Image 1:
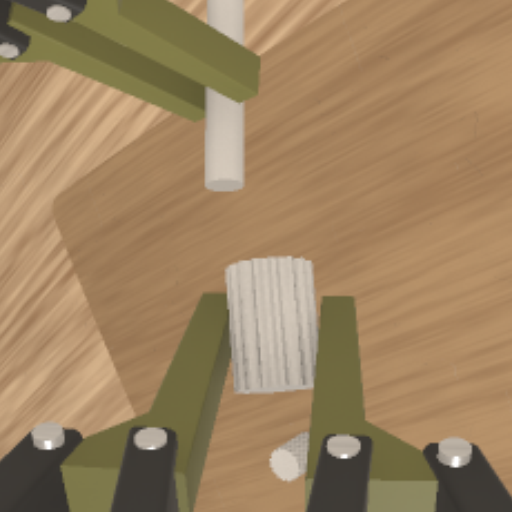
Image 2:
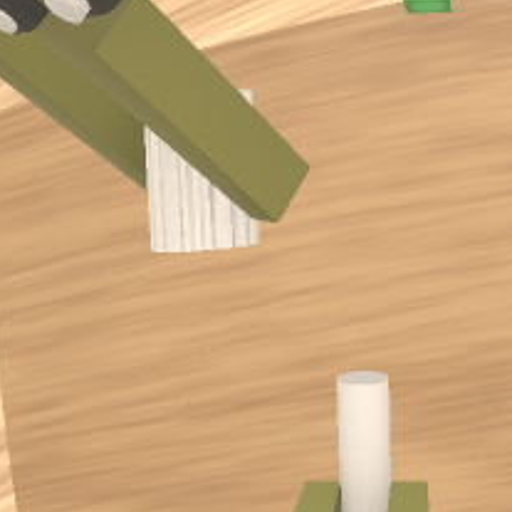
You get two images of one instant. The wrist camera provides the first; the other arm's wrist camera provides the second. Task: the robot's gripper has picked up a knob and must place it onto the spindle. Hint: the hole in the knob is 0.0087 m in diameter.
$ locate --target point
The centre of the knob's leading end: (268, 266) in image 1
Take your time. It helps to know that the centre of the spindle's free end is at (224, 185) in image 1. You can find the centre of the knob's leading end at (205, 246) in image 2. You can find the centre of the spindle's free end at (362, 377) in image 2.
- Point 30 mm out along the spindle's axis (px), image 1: (226, 324)
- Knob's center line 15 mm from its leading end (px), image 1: (275, 347)
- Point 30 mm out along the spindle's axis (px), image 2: (358, 190)
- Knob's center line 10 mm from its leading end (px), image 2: (201, 179)
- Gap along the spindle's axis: 23 mm
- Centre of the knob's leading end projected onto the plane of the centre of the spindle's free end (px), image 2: (215, 396)
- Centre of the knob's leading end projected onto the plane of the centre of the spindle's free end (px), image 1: (266, 147)

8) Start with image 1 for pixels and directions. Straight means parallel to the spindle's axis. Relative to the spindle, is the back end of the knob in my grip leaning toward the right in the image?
Yes

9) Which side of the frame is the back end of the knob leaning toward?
Right

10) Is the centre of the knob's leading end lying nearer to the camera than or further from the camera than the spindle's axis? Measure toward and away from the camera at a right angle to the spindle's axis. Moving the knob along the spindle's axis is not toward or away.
Nearer
